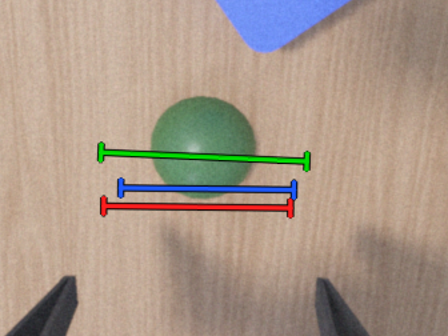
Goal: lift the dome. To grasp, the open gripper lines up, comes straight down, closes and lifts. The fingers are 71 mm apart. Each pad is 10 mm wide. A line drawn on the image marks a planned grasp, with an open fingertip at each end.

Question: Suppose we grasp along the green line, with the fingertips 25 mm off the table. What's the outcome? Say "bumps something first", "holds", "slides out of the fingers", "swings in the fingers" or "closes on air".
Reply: closes on air
